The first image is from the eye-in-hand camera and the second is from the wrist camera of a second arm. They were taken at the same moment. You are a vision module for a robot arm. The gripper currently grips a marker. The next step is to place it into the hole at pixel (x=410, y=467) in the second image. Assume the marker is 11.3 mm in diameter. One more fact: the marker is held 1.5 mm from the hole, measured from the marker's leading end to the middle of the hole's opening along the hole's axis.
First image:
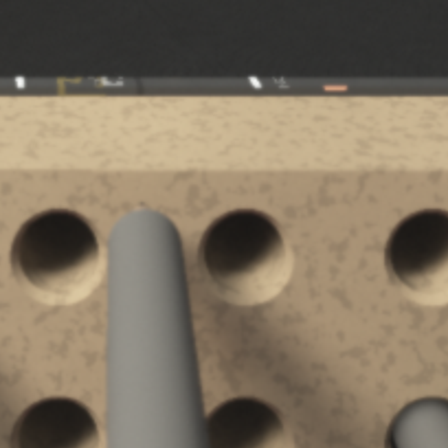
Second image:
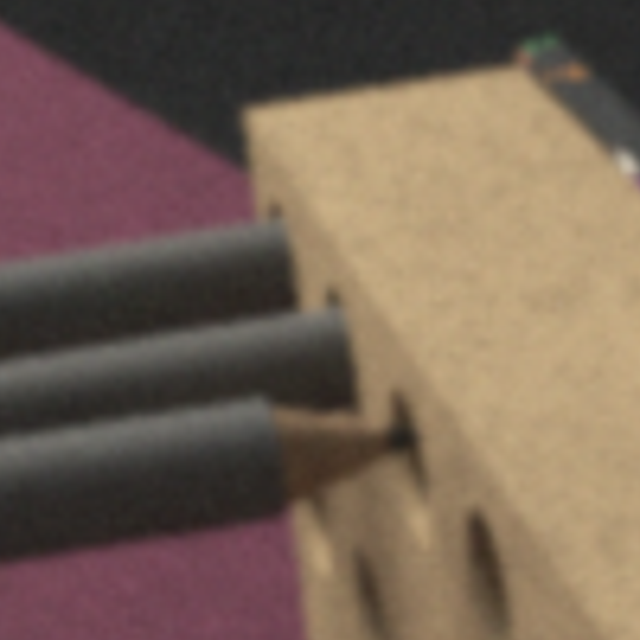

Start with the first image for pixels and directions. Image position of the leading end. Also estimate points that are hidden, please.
[142, 205]

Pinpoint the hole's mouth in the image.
[58, 256]

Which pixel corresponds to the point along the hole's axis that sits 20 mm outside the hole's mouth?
[52, 325]

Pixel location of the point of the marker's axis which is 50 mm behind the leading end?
[154, 389]

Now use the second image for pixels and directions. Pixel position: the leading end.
[420, 435]

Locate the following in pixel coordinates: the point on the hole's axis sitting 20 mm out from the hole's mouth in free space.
[212, 503]

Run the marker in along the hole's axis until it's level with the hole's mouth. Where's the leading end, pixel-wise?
[435, 433]

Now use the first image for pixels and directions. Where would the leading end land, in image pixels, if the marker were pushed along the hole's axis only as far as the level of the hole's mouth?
[141, 201]

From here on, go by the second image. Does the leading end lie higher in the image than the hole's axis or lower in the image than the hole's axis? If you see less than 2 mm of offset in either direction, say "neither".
higher

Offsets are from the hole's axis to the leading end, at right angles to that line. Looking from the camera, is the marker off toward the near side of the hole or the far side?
Near side
